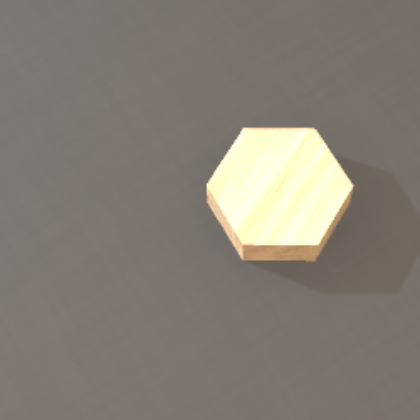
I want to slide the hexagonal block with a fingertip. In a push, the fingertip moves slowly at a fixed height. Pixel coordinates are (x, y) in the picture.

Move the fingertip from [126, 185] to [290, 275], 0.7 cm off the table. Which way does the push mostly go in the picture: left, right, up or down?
right

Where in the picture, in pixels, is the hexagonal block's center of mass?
[279, 194]

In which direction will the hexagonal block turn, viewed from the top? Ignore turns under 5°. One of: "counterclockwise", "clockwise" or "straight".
counterclockwise
